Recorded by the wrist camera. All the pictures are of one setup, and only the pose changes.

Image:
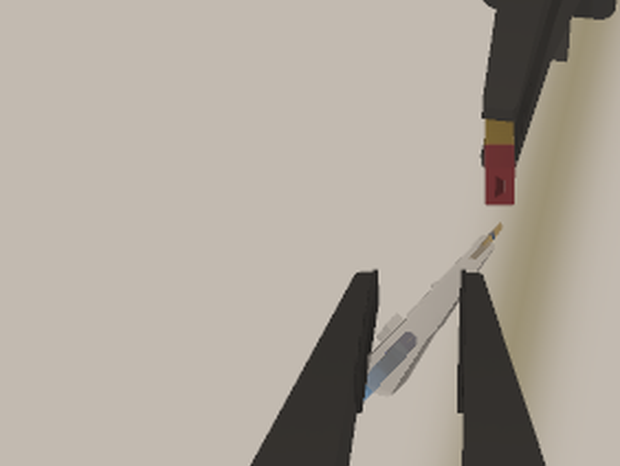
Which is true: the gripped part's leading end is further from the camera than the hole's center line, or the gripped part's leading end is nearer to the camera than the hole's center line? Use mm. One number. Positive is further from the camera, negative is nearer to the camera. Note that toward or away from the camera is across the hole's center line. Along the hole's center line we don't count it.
10
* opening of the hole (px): [499, 186]

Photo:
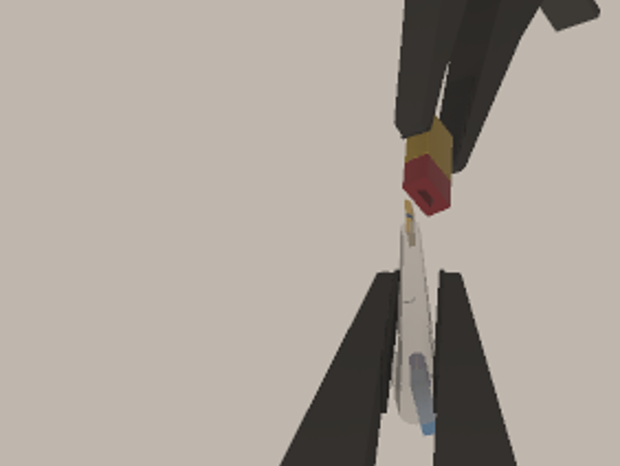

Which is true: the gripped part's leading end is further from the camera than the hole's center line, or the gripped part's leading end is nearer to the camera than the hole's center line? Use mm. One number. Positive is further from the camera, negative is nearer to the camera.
-2
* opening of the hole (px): [426, 197]

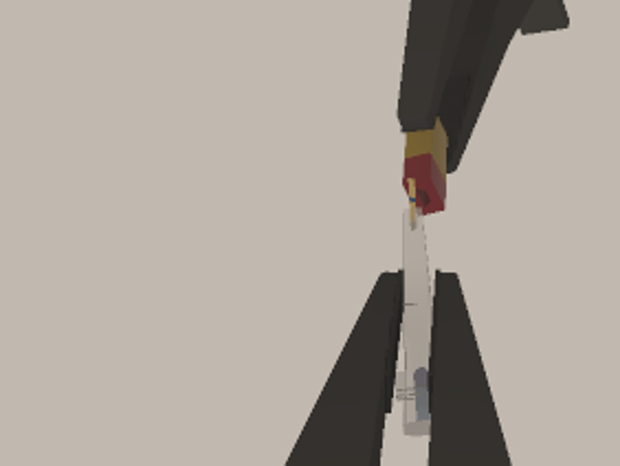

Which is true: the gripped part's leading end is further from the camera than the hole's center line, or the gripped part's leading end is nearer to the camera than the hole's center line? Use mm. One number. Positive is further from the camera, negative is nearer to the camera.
-8
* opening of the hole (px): [424, 196]

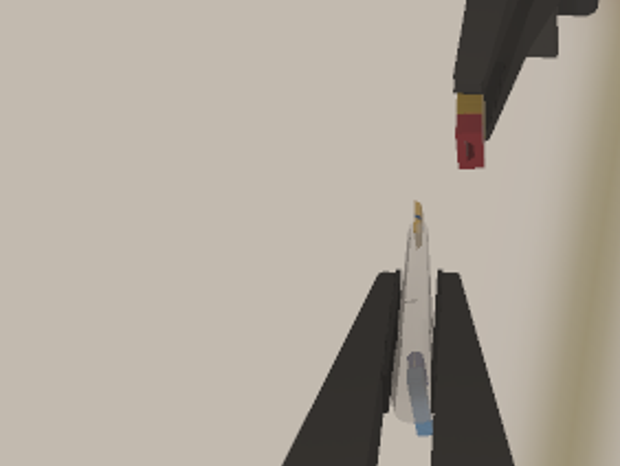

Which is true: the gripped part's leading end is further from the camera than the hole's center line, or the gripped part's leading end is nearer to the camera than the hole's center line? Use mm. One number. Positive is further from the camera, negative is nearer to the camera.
-2
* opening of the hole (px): [470, 151]

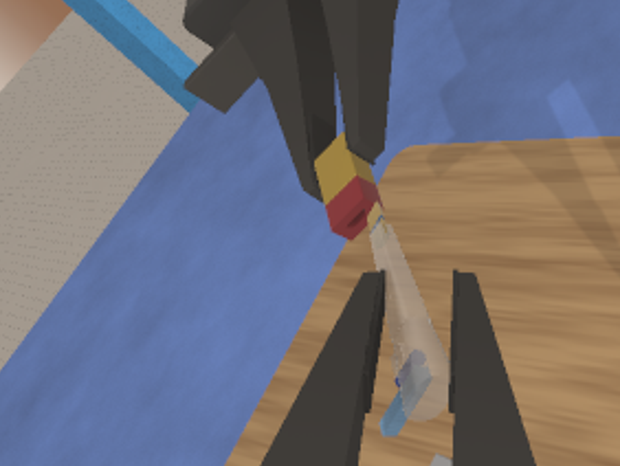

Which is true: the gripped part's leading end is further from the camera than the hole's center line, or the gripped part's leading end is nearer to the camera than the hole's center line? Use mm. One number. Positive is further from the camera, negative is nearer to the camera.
-4
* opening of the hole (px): [357, 219]

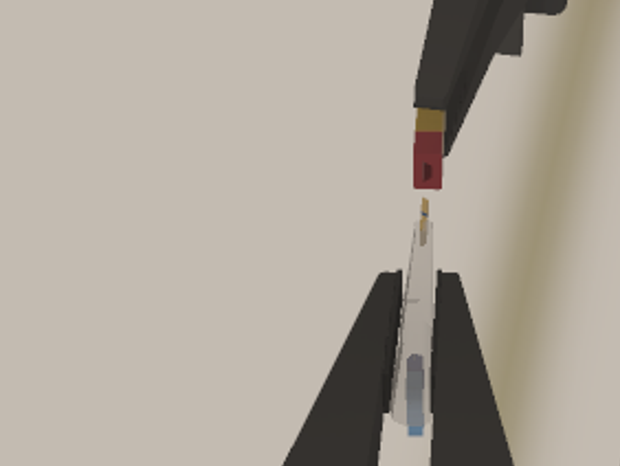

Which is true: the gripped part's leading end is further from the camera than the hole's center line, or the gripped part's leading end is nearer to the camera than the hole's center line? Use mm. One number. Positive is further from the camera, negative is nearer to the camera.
0
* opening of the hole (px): [427, 171]

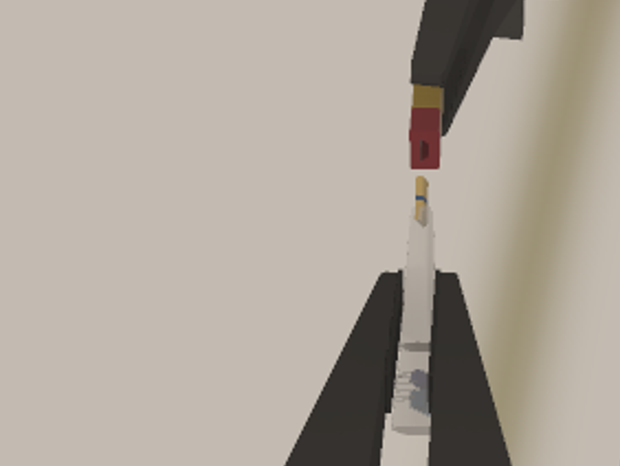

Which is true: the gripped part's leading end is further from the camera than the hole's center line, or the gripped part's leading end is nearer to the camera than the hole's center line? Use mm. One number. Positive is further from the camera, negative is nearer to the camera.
1
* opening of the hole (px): [424, 150]

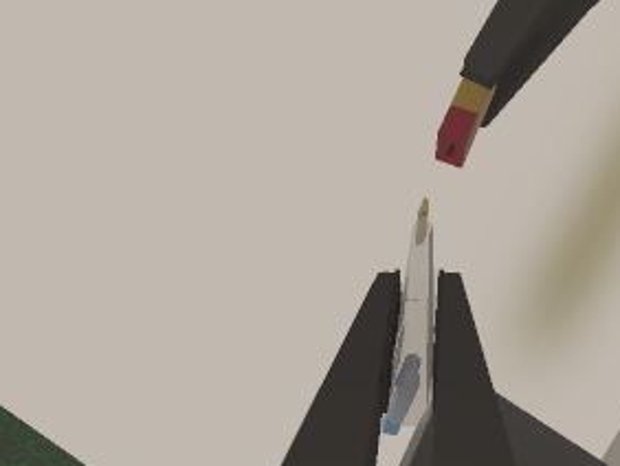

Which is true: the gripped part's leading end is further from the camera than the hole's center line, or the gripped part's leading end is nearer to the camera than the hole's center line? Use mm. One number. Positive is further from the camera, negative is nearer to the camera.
10
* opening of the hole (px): [450, 149]
